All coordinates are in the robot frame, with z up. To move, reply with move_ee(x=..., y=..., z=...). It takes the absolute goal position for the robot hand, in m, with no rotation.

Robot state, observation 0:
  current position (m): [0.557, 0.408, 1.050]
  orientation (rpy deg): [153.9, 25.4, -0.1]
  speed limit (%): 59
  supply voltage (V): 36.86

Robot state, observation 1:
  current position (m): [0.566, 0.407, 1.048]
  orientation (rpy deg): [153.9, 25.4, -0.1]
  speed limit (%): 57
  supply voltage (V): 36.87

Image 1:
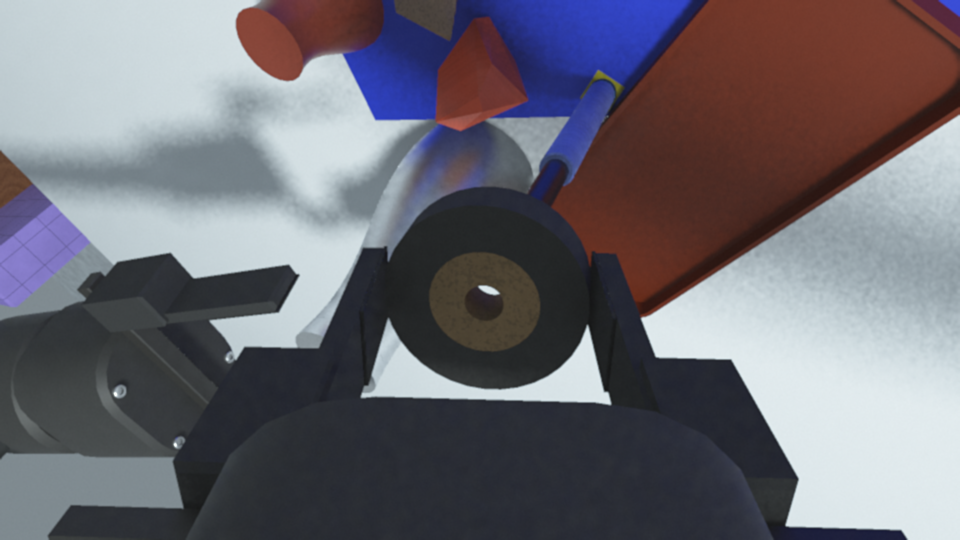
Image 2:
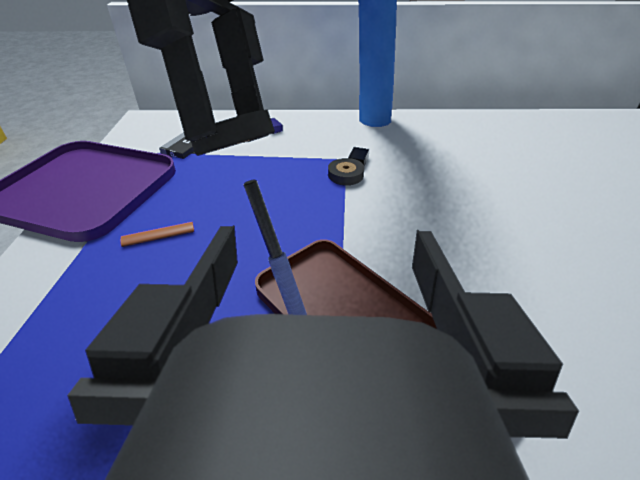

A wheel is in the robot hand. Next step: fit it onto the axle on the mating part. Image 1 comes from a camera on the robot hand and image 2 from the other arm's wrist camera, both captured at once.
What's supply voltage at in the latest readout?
36.87 V
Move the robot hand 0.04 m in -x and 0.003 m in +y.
move_ee(x=0.526, y=0.410, z=1.048)
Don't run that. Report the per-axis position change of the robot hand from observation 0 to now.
[0.009, -0.001, -0.002]
